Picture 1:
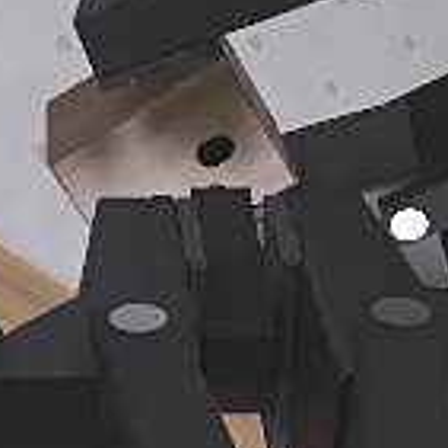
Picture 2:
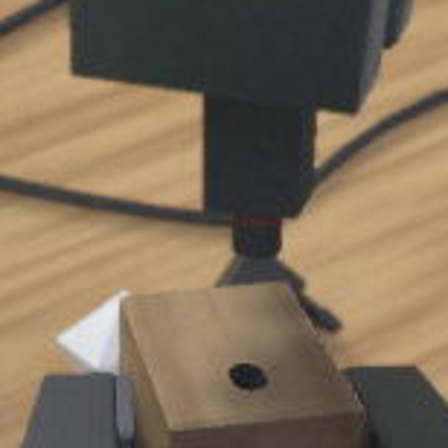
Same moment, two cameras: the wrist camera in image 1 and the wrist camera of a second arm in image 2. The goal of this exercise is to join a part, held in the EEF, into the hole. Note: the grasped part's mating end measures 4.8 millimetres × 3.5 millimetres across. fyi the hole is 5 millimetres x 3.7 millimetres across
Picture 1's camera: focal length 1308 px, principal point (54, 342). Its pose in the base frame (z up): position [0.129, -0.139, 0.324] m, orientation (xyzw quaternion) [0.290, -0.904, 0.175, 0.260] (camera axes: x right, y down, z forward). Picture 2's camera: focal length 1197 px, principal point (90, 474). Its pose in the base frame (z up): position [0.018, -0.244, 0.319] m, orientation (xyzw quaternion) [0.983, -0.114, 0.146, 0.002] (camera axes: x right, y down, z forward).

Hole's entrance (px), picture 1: (215, 151)
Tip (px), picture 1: (216, 201)
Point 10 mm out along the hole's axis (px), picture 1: (224, 184)
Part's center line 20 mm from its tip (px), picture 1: (228, 293)
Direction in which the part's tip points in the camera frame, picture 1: [0.04, -0.57, 0.82]
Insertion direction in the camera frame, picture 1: [0.00, -0.51, 0.86]
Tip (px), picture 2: (256, 250)
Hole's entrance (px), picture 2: (248, 376)
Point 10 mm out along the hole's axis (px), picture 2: (256, 288)
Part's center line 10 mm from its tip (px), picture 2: (259, 147)
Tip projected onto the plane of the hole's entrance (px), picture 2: (245, 369)
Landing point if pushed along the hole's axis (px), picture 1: (204, 156)
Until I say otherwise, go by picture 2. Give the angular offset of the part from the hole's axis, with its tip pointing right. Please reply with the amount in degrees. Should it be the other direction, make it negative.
3
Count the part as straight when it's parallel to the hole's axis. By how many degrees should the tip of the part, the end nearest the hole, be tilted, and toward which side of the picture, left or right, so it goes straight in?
3° to the left
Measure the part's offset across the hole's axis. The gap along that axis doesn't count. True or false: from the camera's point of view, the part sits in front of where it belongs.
False
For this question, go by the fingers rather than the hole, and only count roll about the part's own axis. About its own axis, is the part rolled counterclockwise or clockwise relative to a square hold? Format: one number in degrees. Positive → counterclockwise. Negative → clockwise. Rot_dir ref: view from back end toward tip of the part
0
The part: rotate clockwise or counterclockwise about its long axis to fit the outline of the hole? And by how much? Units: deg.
60 deg clockwise
